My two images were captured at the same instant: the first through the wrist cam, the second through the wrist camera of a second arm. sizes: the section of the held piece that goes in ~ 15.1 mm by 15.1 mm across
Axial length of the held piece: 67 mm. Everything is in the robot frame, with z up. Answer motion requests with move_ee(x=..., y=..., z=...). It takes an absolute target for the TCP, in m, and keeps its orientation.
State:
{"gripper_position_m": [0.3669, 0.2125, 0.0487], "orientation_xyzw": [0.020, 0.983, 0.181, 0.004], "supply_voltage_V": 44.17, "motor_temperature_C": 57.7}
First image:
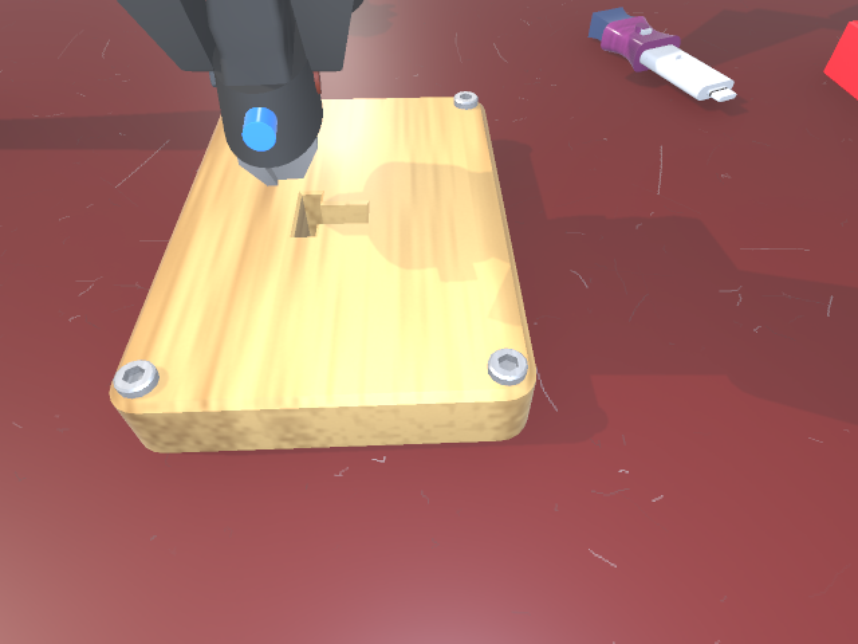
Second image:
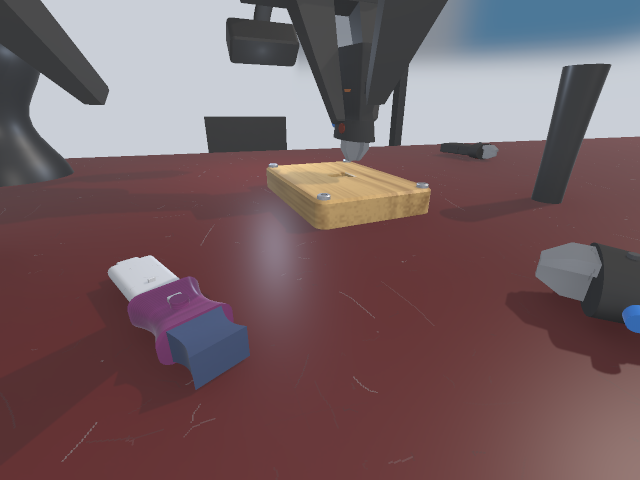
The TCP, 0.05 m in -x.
move_ee(x=0.3169, y=0.2125, z=0.0487)
